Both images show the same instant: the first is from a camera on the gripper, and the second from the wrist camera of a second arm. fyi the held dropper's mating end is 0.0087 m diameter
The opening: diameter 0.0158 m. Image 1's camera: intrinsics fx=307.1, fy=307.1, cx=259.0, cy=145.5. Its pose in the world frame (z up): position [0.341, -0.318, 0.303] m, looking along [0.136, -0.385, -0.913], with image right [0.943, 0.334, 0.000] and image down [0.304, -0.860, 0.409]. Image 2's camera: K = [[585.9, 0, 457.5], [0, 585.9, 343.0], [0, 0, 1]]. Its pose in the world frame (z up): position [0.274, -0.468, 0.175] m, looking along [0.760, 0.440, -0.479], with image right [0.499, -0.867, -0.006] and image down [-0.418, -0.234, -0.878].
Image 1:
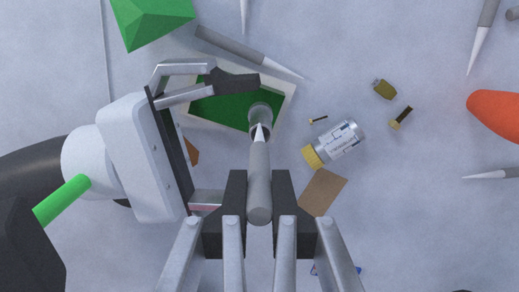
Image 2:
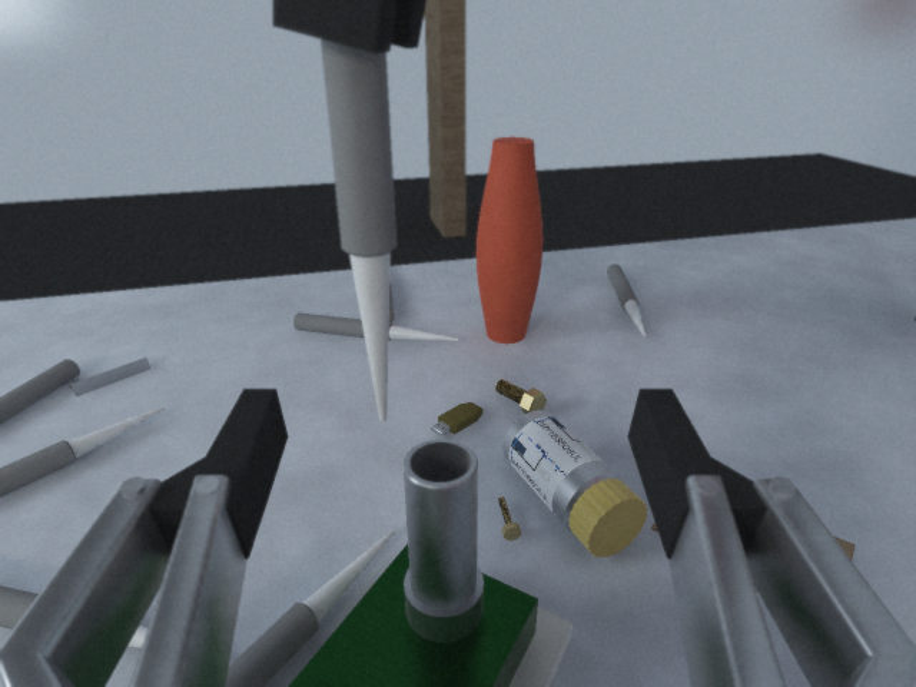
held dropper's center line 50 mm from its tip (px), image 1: (259, 152)
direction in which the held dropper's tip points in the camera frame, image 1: [0.00, -0.41, 0.91]
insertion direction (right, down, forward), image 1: [0.00, -0.41, 0.91]
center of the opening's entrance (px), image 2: (440, 461)
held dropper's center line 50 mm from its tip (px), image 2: (367, 222)
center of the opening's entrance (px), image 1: (260, 135)
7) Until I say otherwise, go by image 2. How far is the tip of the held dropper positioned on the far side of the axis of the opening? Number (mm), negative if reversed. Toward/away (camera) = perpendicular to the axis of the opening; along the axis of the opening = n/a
3
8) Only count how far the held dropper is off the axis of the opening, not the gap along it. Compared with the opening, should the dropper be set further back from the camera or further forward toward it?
Further forward
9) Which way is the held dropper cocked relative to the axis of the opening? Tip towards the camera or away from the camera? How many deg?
0°
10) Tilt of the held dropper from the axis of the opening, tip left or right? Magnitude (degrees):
0°
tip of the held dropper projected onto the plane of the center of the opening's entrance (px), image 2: (386, 457)
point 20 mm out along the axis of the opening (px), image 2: (438, 396)
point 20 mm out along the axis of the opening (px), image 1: (260, 145)
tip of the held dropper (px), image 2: (383, 419)
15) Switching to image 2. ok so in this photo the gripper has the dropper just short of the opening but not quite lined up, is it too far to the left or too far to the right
too far to the left
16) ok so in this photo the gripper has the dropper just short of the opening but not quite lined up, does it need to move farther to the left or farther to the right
farther to the right
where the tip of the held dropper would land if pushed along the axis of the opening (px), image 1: (259, 118)
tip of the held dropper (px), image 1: (259, 123)
